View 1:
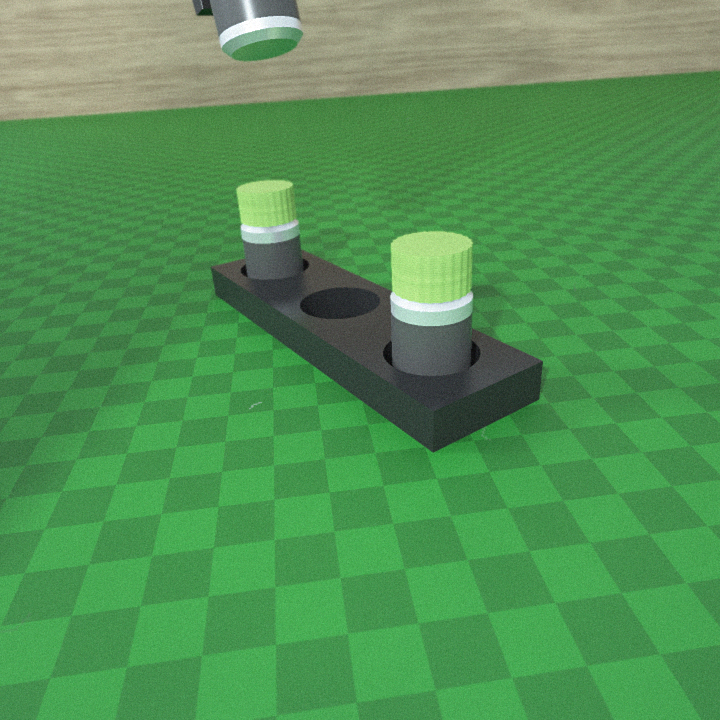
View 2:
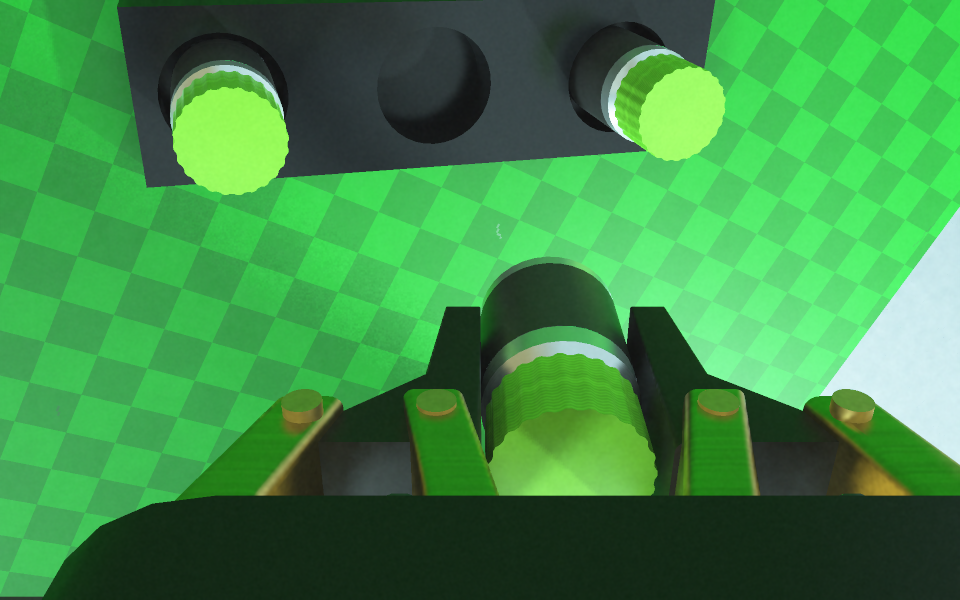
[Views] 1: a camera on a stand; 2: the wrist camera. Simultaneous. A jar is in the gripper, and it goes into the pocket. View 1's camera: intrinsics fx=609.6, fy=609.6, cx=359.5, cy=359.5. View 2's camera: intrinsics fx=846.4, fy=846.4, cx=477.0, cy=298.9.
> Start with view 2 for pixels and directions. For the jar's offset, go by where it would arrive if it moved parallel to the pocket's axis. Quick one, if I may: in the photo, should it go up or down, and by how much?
Up, 16.7 mm
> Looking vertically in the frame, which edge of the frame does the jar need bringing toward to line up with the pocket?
The top edge
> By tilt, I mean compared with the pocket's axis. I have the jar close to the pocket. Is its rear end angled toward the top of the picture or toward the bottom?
Top
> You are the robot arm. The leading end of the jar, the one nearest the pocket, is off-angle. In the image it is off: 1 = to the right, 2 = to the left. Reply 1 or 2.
1
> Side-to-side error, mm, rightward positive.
-1.3 mm
